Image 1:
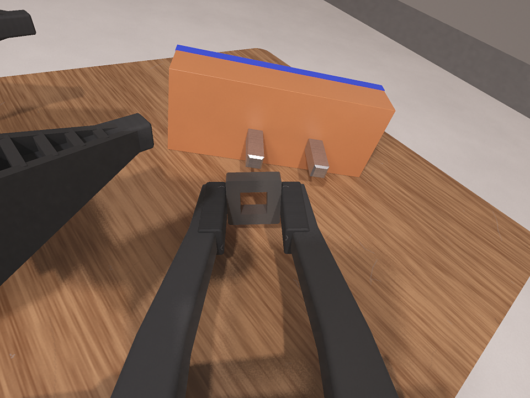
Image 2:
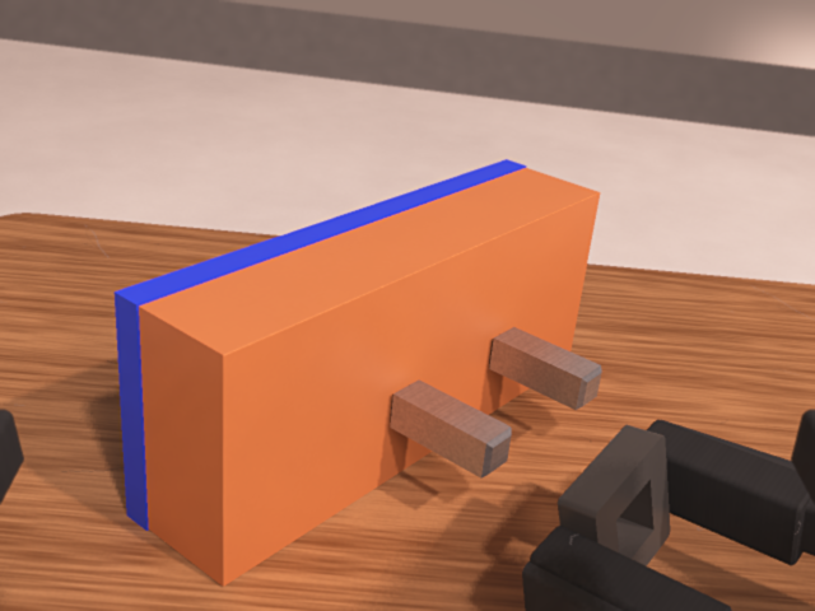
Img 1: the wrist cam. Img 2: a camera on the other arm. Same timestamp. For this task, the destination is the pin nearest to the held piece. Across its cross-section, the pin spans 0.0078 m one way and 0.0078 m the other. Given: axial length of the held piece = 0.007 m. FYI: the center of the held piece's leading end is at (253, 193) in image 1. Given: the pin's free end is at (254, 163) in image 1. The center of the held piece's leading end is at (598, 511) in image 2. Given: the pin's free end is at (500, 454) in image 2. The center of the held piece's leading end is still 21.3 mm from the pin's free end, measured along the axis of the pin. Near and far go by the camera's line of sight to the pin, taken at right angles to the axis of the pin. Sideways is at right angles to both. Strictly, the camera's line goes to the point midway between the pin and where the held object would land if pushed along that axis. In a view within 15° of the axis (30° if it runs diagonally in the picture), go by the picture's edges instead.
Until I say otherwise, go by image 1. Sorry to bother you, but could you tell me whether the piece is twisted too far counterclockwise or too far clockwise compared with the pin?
Counterclockwise
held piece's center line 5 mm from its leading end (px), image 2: (624, 520)
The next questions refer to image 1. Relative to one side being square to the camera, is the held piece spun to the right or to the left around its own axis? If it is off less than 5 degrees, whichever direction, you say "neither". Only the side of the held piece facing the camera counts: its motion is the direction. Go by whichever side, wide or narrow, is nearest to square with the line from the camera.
neither
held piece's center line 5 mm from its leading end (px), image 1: (253, 200)
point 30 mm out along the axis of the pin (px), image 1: (255, 208)
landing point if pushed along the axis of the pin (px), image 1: (253, 163)
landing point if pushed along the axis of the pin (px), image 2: (497, 457)
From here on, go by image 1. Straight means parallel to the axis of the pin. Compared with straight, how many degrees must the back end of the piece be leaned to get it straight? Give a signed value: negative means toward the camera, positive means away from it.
+10°
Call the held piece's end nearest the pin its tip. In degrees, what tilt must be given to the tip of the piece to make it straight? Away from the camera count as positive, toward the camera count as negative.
-10°
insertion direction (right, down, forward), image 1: [-0.03, -0.71, 0.71]
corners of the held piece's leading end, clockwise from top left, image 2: (626, 421), (634, 520), (568, 602), (555, 499)
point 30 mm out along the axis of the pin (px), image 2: (645, 532)
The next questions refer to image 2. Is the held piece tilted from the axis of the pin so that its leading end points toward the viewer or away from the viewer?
away
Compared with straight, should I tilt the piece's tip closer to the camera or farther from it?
Closer to the camera.
